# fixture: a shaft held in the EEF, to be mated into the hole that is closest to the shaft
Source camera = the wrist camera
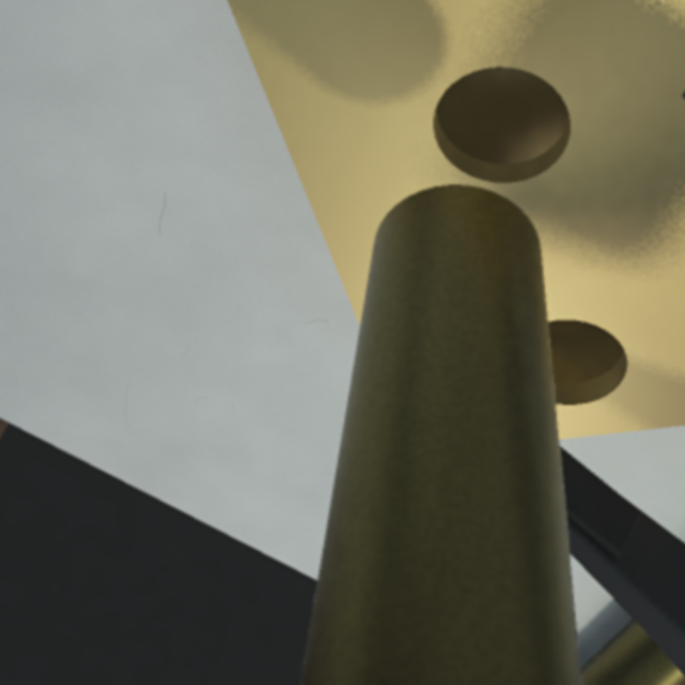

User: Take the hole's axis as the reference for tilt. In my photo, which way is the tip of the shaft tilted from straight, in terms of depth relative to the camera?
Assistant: Away from the camera

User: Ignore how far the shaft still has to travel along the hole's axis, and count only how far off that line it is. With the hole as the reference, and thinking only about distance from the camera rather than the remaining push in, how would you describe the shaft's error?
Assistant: Closer to the camera than the target

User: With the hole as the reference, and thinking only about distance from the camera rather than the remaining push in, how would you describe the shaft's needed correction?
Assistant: Further from the camera

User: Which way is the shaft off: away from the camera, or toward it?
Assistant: toward

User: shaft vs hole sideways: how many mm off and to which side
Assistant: 6.3 mm, left

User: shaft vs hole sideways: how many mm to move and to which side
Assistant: 6.3 mm, right

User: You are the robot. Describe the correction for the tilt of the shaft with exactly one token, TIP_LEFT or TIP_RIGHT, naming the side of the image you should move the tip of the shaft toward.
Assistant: TIP_RIGHT
